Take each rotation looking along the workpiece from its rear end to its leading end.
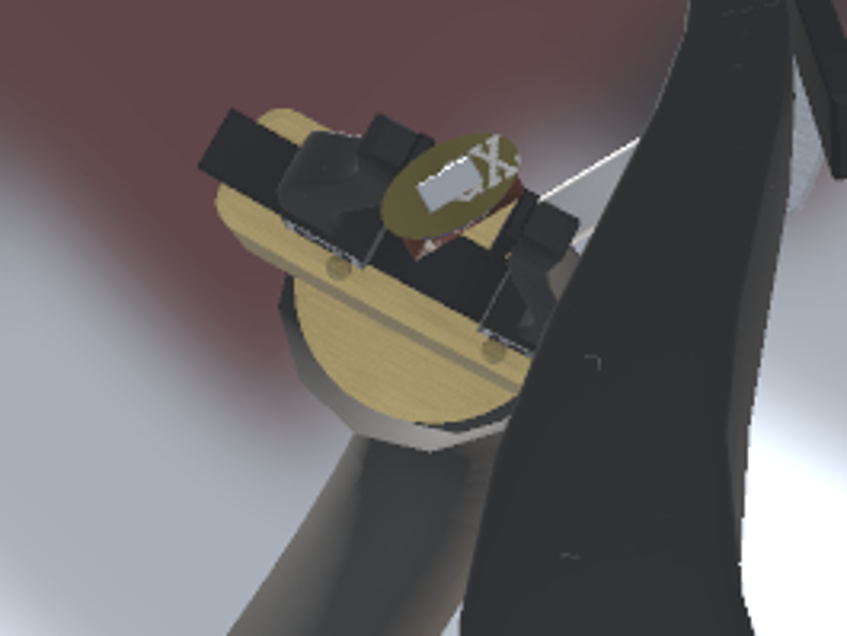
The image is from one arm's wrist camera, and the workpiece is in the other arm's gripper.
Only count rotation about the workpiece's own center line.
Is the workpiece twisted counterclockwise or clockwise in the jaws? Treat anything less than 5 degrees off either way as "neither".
Counterclockwise
